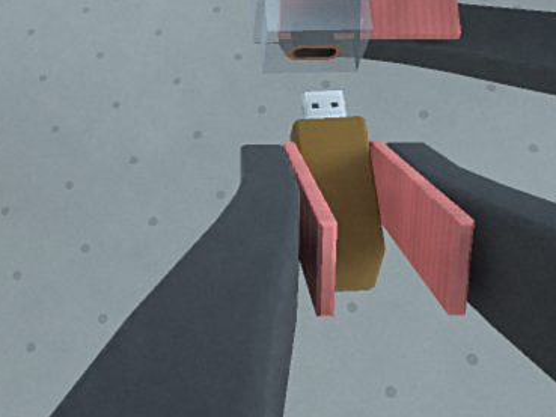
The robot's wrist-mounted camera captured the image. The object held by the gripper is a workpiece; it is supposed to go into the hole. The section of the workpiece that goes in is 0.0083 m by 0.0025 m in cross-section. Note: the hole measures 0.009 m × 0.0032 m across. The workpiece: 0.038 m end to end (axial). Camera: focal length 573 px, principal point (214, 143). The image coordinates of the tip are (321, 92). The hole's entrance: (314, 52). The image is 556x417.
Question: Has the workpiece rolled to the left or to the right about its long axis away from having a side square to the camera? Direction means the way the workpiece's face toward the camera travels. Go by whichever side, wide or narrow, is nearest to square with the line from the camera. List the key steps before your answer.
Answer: Across its tip, its midline runs from (300, 93) to (342, 91)
Square to the camera, that would run from (300, 95) to (343, 89)
So it's rolled about 12° to the right
So: right

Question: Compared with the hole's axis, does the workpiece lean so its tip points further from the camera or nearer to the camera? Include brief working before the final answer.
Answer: Tip at (321, 92)
30 mm back along its center line: (341, 245)
If it were straight, that would be at (340, 241)
The difference has a component of 4.6 px further from the camera
At about 1.63 px/mm, that's 4.6 / 1.63 = 2.8 mm
Its back end leans asin(2.8 / 30) = 5° that way, so its tip points nearer to the camera
So: nearer

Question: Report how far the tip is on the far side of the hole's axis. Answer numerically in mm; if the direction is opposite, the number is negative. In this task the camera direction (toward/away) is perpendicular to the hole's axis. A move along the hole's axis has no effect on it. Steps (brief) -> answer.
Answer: Tip at (321, 92), hole at (314, 52)
Gap along the axis ≈ 11.4 mm
Pushed straight in, it lands at (316, 44)
Its miss has a component of 7.4 px nearer to the camera
Scale that way ≈ 2.83 px/mm
Offset = 7.4 / 2.83 = 2.6 mm
So: -2.6

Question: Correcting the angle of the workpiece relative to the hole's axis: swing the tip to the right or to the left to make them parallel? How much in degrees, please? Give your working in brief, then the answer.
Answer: Tip at (321, 92)
30 mm back along its center line: (341, 245)
If it were straight, that would be at (340, 241)
The difference has a component of 1.0 px to the right
At about 5.89 px/mm, that's 1.0 / 5.89 = 0.2 mm
Its back end leans asin(0.2 / 30) = 0° that way
So: 0°
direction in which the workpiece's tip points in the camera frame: [-0.05, -0.93, 0.37]
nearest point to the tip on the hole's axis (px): (320, 99)
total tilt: 5°
